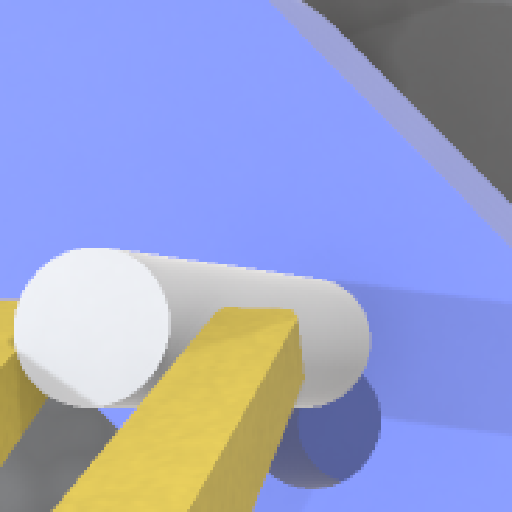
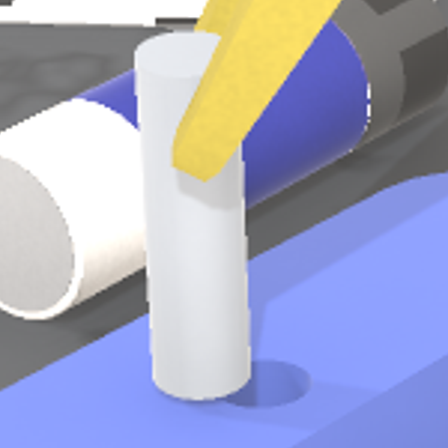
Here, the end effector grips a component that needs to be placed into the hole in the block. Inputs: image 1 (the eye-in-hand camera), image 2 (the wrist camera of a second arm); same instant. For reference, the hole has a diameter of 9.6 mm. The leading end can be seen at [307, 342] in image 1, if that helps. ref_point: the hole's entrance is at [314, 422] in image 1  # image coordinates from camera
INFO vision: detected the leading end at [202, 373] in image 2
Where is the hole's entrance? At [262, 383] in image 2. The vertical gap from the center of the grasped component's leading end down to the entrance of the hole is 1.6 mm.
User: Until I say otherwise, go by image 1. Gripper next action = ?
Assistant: Swing the component's back end 4° toward the camera, pivoting on its leading end. Shift the component 0.6 cm down in the image. Then slide it straight in.
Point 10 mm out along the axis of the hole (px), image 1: [270, 422]
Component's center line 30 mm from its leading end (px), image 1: [120, 329]
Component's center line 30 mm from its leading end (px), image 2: [188, 91]
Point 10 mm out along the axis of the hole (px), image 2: [258, 290]
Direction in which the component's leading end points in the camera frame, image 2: [-0.03, 0.86, 0.50]
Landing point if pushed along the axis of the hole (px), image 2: [202, 388]
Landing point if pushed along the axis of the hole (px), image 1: [313, 343]
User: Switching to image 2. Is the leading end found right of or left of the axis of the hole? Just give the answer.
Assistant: Left
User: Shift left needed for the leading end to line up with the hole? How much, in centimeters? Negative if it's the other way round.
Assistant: -0.6
